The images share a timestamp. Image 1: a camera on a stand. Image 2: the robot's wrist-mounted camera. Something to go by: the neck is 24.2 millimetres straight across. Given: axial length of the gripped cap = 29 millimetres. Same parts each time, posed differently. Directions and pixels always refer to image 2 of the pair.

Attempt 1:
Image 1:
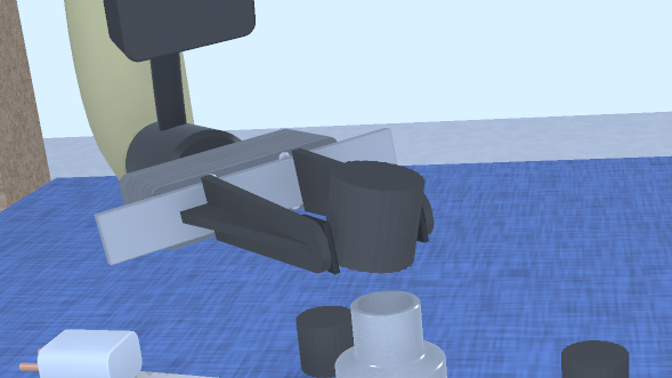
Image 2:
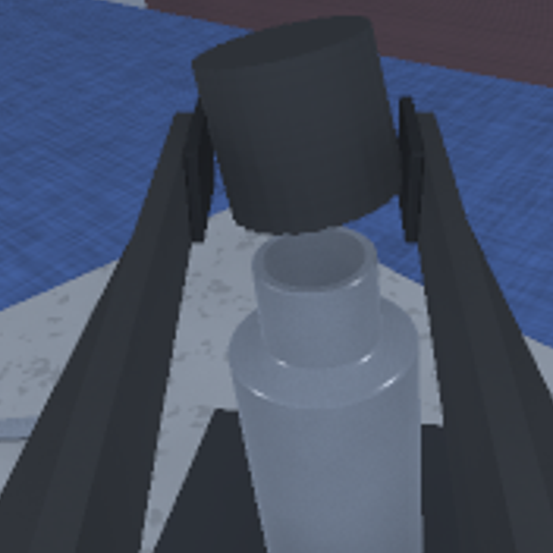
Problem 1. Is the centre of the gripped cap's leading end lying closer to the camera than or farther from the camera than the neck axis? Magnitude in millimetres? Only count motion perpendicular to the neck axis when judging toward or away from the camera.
closer, 5.2 mm
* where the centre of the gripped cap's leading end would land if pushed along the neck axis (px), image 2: x=325, y=271

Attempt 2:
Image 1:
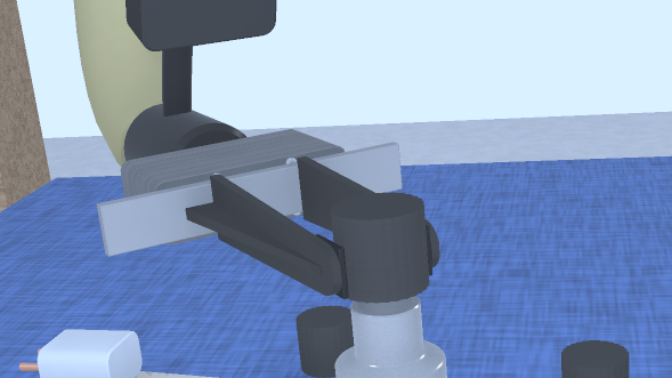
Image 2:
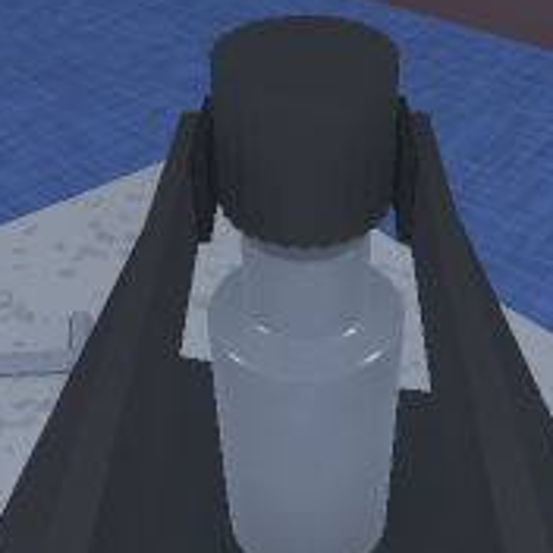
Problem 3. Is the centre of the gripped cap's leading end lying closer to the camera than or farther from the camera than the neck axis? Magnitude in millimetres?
0.0 mm
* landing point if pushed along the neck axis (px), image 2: x=305, y=222

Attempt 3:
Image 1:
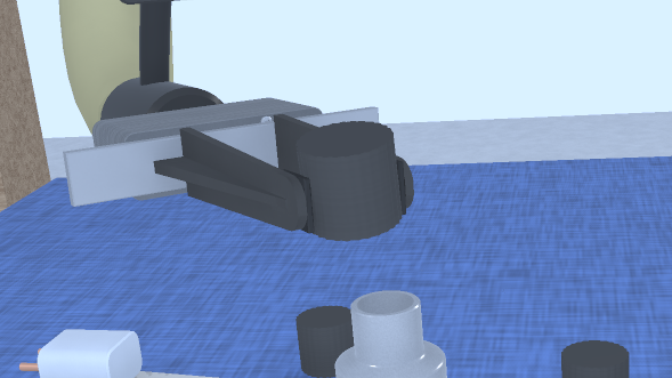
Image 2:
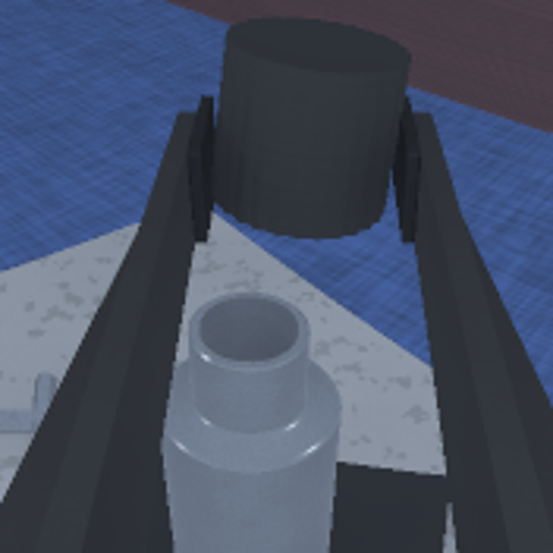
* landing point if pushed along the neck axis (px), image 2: x=293, y=329
